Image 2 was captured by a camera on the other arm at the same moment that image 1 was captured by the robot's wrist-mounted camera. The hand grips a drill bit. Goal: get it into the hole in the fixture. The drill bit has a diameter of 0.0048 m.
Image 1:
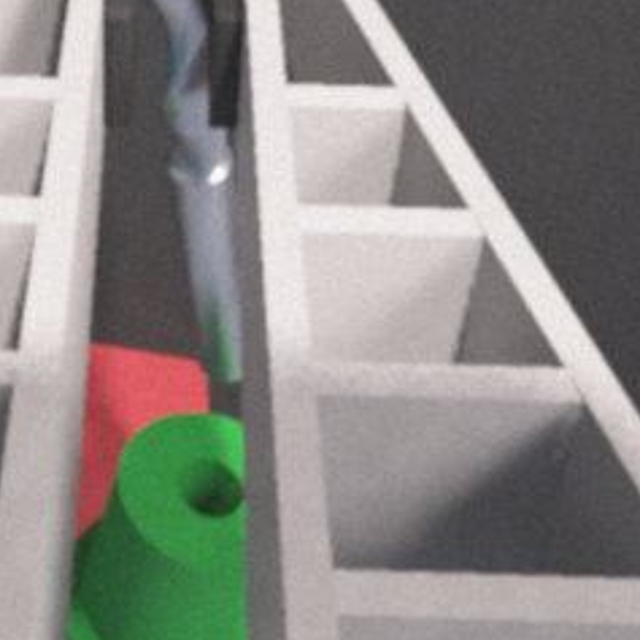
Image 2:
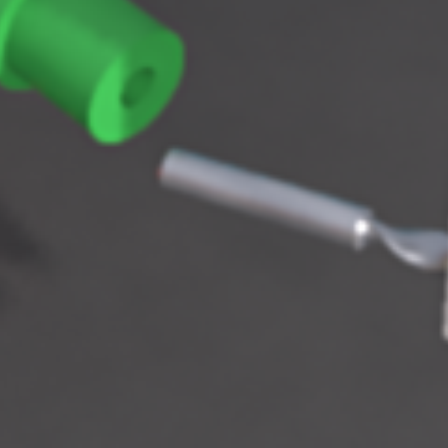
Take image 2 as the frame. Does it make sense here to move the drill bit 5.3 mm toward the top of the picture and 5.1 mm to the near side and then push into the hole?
Not yet. Tilt the drill bit's rear end 19° toward the bottom of the picture and 8° to the near side, pivoting on its leading end. Then make that move, and guide it straight in.
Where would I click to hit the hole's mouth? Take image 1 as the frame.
(209, 487)
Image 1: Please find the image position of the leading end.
(226, 360)
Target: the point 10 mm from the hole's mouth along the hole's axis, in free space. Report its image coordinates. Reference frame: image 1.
(240, 404)
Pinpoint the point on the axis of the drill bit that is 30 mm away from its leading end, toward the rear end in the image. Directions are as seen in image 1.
(191, 109)
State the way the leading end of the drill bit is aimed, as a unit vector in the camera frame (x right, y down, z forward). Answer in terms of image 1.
[0.11, 0.74, 0.66]
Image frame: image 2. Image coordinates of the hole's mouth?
(137, 87)
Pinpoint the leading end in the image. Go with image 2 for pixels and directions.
(166, 167)
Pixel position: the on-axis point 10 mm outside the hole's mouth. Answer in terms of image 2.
(197, 132)
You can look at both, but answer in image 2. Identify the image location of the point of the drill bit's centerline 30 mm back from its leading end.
(407, 243)
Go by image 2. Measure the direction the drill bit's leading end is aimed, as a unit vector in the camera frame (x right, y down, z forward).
[-0.86, -0.29, 0.42]
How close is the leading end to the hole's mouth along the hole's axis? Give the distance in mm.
6.7 mm
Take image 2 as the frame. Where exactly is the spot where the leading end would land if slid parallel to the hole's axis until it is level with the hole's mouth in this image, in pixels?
(127, 136)
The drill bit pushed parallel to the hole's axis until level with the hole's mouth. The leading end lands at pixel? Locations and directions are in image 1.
(207, 414)
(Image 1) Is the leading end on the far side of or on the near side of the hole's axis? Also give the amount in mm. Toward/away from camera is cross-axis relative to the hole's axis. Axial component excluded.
Far side, 7.0 mm
